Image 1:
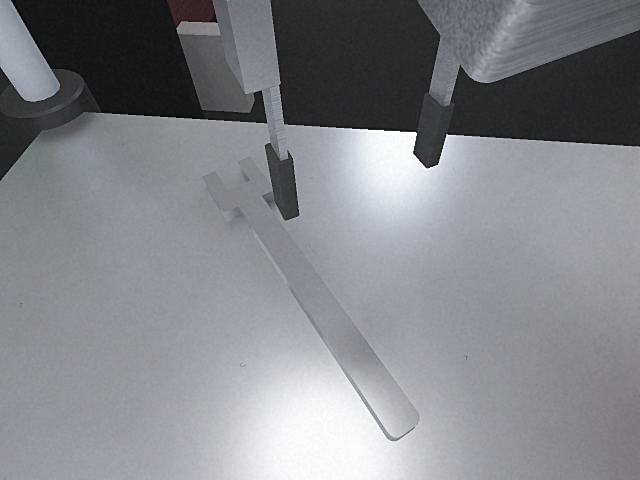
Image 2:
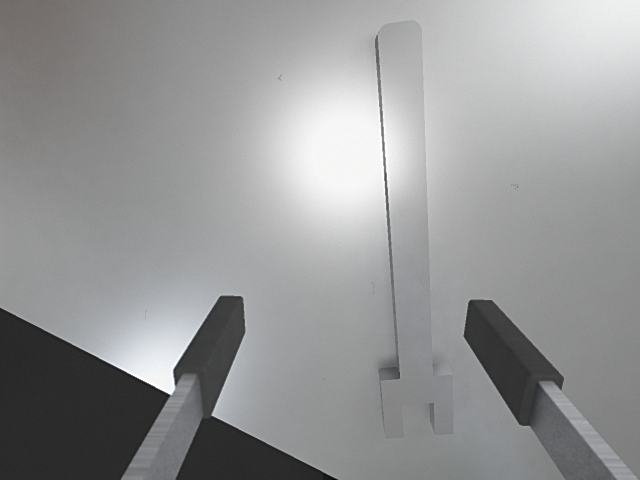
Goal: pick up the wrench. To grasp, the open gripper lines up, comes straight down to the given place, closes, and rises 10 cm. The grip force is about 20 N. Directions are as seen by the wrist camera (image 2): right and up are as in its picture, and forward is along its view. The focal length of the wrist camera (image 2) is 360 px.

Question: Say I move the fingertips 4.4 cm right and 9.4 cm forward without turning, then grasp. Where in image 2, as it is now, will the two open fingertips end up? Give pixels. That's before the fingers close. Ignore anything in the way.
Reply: (344, 284) and (474, 286)

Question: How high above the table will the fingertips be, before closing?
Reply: 1.0 cm

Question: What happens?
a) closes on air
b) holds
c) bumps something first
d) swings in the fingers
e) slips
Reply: b

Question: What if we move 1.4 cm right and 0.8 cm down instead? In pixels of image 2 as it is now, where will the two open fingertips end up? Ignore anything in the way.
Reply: (283, 336) and (504, 340)

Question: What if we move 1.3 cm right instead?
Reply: (279, 315) and (501, 318)
